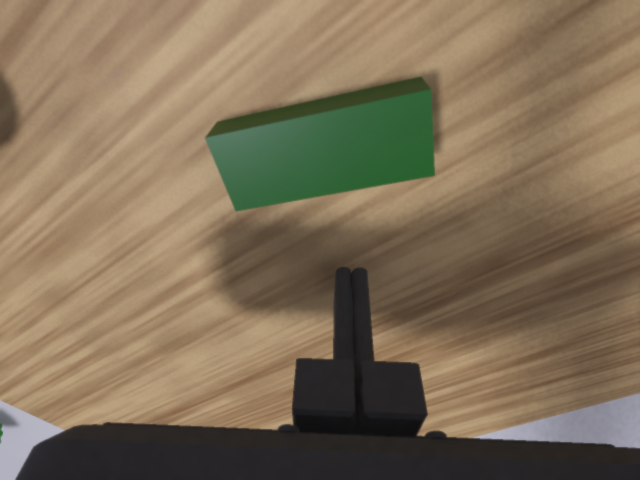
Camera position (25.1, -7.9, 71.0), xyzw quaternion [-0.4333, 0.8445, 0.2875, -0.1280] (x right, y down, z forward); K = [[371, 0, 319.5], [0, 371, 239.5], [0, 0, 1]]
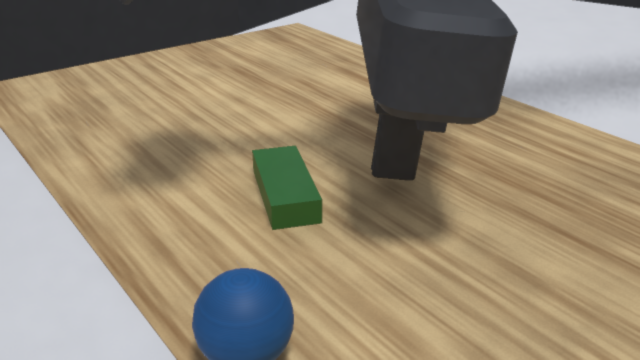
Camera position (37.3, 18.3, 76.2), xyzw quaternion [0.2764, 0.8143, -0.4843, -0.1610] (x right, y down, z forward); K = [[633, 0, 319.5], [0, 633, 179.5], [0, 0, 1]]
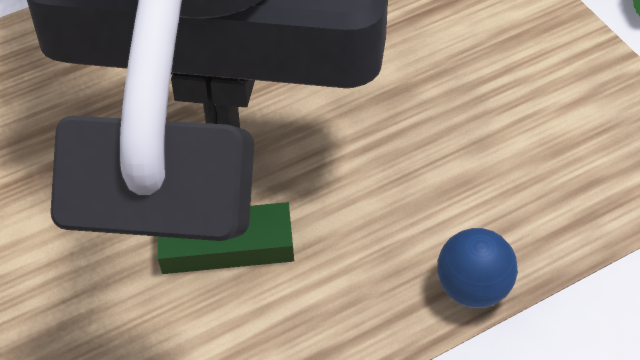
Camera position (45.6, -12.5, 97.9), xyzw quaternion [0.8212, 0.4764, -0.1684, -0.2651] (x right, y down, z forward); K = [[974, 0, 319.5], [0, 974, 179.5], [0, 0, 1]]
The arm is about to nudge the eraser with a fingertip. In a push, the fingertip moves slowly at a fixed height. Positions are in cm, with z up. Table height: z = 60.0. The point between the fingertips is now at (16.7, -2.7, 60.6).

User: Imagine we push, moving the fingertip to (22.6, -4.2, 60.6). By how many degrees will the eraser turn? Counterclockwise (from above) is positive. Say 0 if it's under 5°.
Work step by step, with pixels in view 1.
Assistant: The push goes from (349, 285) to (280, 141).
In view 1, it goes mostly up.
The center of mass is at (323, 148).
The push's line passes left of the center of mass.
Pushing up, left of the center of mass, turns it clockwise.
Answer: -43
